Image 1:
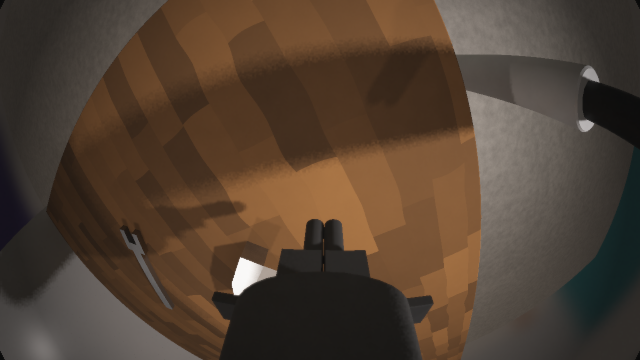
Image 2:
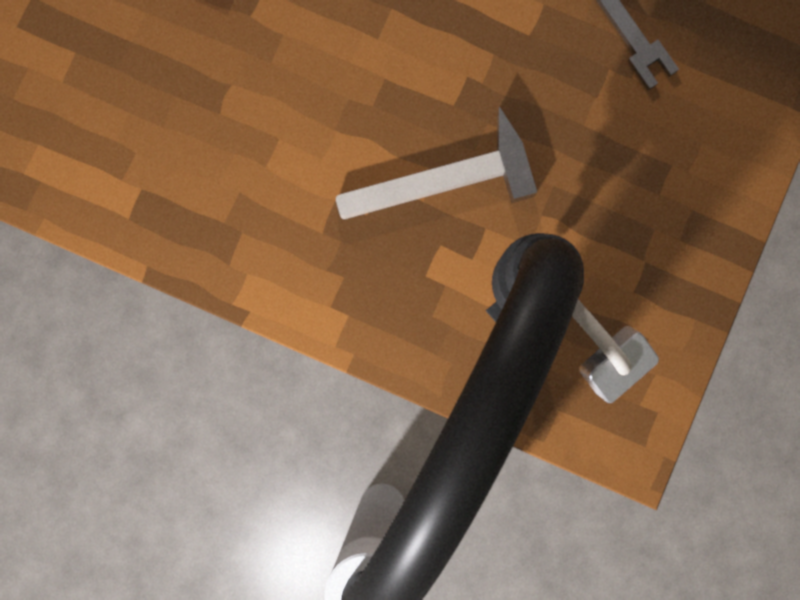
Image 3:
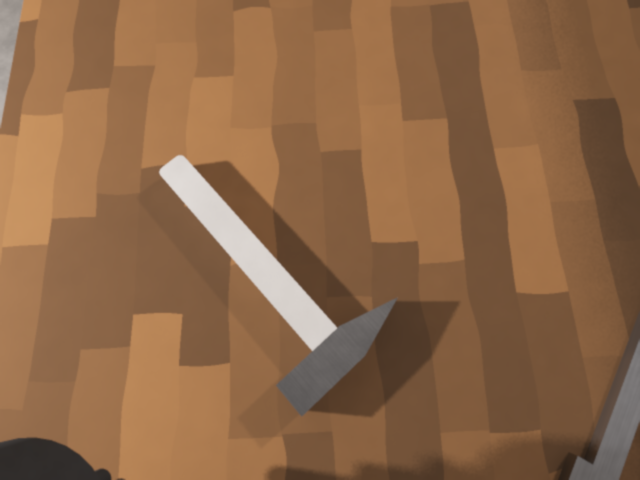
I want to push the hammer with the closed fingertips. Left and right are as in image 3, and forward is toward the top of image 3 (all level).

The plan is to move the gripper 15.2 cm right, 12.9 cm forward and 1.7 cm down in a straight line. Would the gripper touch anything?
No.
